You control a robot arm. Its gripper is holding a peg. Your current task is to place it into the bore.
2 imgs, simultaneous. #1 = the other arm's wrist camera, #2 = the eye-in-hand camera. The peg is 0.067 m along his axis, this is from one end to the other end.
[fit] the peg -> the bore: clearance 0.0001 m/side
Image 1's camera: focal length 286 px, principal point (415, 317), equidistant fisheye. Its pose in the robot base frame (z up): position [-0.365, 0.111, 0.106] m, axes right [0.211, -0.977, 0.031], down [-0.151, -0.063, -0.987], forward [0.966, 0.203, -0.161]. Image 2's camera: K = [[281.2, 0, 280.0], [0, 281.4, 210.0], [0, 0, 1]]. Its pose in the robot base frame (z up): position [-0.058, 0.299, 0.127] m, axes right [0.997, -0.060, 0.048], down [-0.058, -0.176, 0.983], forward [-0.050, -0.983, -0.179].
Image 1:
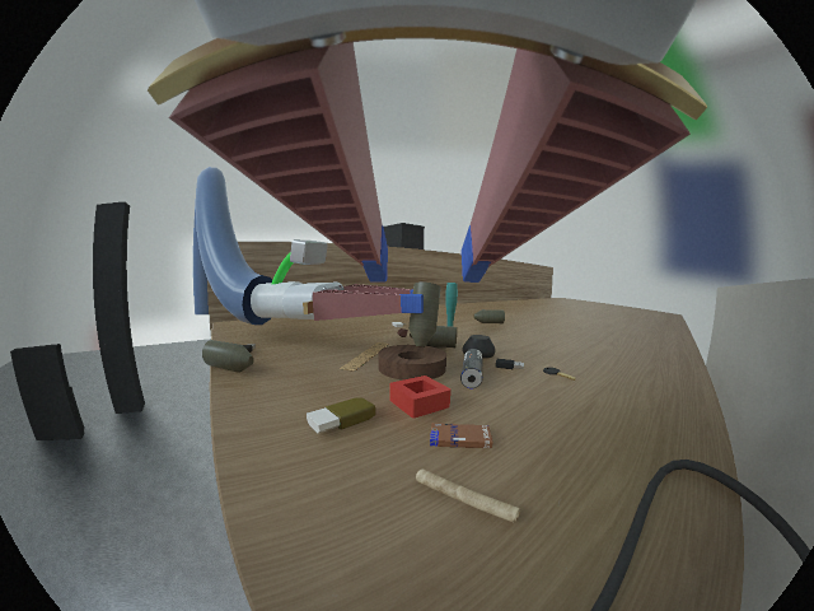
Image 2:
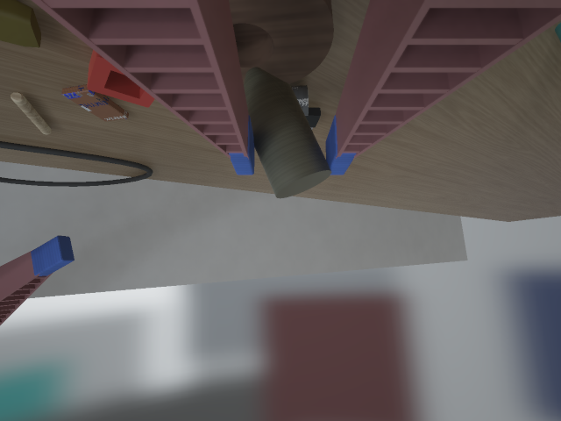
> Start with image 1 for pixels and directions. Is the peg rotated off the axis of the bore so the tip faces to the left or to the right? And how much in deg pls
5° left

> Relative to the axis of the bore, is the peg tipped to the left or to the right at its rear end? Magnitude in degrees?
5° right
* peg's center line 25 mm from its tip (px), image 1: (423, 323)
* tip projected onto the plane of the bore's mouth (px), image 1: (420, 355)

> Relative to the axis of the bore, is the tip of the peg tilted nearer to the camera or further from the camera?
nearer

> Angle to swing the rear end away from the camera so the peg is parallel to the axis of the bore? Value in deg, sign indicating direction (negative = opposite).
-19

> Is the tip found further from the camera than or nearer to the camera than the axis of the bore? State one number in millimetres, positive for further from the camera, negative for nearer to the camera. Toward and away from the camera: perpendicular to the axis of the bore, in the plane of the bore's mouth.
1.4

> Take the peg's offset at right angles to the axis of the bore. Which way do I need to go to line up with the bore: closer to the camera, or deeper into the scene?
Closer to the camera.
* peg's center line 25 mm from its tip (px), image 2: (271, 113)
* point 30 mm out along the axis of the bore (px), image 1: (413, 327)
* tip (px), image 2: (253, 73)
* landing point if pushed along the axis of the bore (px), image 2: (252, 57)

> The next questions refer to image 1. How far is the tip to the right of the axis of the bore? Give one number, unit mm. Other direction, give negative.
8.1

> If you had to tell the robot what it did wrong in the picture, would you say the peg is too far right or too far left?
I'd say it's too far right.
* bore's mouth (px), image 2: (244, 47)
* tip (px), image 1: (420, 346)
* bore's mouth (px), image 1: (412, 355)

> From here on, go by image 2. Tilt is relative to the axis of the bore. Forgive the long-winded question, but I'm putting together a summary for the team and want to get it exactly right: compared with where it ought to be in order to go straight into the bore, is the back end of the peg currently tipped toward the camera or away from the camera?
Toward

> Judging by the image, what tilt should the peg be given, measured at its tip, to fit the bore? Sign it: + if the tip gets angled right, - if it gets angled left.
20°

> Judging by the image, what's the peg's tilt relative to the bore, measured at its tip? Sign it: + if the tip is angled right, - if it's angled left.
-20°
